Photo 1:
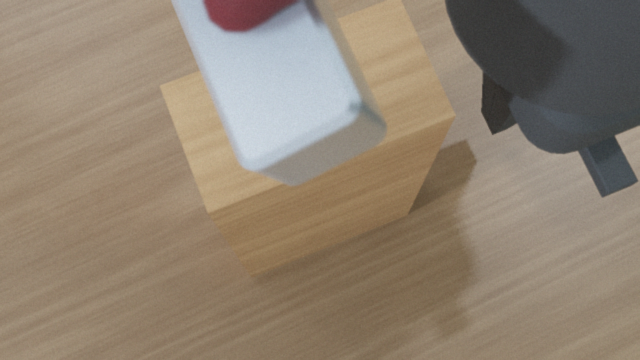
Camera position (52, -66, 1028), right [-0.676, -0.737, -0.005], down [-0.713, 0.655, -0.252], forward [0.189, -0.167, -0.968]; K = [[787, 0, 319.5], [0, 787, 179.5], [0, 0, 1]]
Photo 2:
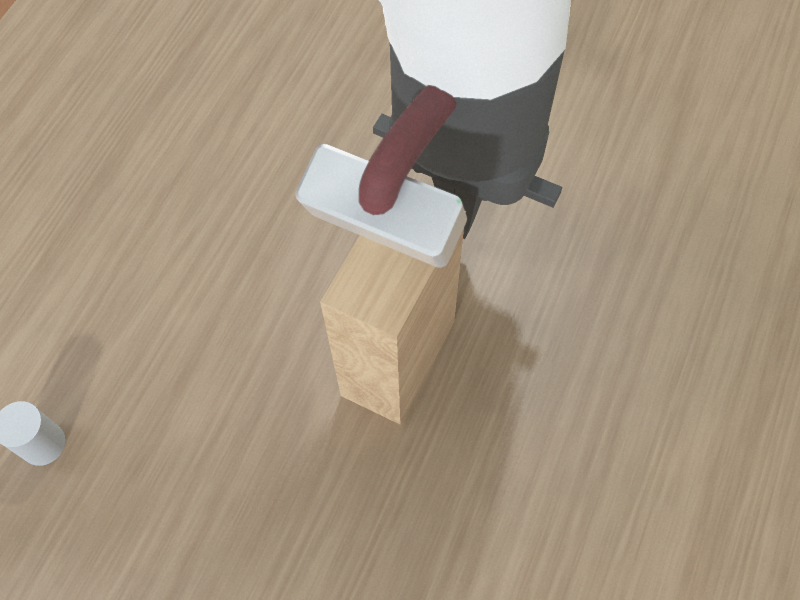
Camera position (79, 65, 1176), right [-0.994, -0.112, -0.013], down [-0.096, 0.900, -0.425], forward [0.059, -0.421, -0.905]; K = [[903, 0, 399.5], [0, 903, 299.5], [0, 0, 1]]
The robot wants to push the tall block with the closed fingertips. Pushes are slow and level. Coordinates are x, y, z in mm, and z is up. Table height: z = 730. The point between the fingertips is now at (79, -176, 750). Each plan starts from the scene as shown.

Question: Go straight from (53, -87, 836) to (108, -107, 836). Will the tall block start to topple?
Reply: Yes.

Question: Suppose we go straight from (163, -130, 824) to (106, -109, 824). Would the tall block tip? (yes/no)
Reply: yes
